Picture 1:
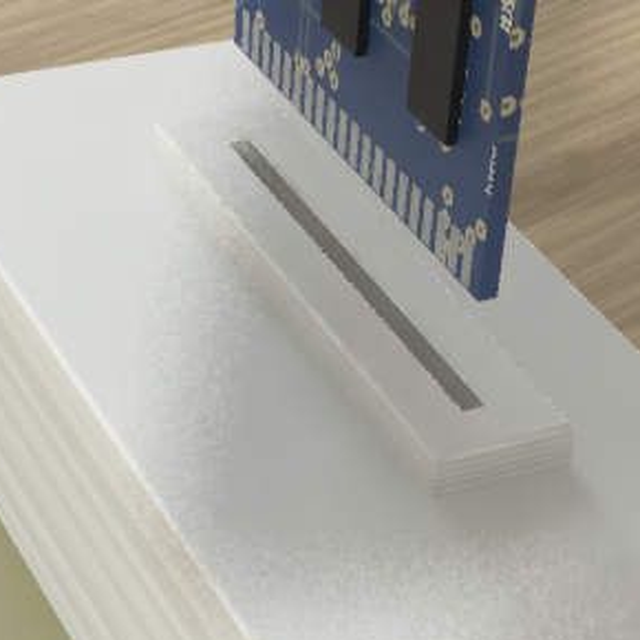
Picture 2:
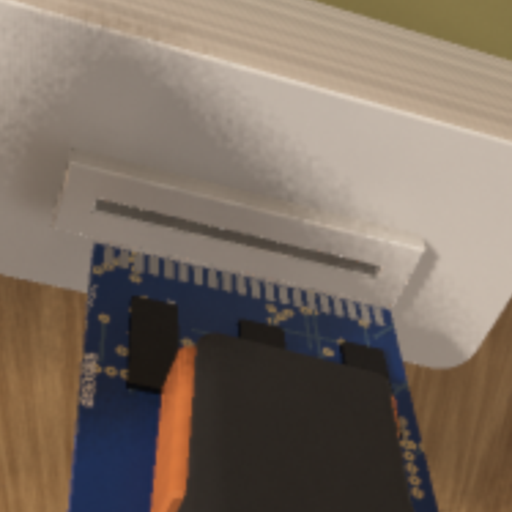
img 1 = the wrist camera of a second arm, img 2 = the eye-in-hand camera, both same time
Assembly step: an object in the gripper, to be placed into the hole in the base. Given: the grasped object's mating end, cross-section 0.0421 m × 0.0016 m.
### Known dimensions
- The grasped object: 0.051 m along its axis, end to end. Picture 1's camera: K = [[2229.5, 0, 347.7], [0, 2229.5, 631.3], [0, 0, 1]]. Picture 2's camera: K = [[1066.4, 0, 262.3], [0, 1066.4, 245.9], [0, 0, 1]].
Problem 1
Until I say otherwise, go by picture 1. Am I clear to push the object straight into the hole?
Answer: Yes. It's lined up and straight, so slide it straight in.
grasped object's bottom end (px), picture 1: (355, 162)
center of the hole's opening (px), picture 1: (347, 260)
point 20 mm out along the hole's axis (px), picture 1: (366, 27)
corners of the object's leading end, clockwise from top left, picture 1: (235, 46), (252, 43), (495, 298), (475, 302)
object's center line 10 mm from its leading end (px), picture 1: (364, 42)
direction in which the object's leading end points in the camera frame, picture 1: [-0.07, 0.75, 0.65]
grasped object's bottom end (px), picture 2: (246, 280)
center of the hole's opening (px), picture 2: (242, 240)
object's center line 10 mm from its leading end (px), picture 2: (250, 331)
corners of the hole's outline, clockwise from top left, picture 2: (97, 199), (382, 268), (376, 277), (93, 210)
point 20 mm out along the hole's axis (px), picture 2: (250, 337)
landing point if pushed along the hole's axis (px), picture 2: (242, 240)
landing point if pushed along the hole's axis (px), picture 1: (347, 260)
